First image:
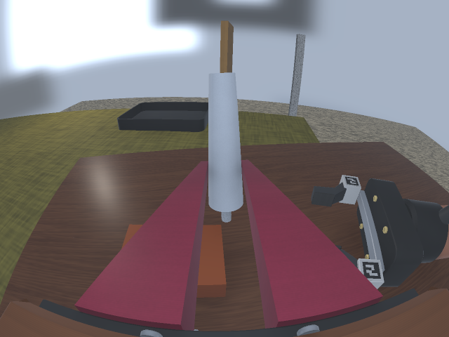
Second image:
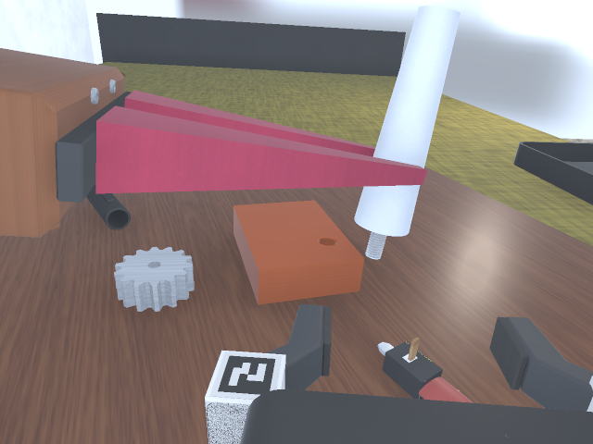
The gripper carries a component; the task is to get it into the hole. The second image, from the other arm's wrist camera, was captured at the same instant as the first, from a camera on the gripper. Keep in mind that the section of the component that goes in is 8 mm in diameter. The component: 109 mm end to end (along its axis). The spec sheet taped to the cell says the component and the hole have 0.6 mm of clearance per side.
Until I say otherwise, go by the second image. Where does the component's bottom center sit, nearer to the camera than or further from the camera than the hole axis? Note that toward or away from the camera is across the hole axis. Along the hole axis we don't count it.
Nearer

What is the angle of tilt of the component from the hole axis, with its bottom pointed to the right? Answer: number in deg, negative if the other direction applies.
-6.0

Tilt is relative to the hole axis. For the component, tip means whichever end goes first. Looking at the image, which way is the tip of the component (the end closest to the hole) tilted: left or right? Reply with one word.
left

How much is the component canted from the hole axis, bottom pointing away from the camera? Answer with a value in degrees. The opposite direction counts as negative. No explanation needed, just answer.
-5.7
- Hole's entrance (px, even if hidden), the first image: (194, 236)
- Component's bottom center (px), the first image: (226, 219)
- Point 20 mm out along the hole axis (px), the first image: (192, 218)
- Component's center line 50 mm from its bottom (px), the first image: (224, 161)
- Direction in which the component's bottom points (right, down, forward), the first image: [0.03, 0.91, 0.41]
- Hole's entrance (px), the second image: (327, 240)
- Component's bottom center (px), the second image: (372, 255)
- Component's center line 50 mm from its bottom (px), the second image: (399, 156)
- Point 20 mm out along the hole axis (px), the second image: (330, 206)
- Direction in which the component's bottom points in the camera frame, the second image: [-0.18, 0.92, 0.35]
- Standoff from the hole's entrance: 3.7 mm
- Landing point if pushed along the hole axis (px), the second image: (371, 262)
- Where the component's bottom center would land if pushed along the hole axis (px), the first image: (226, 222)
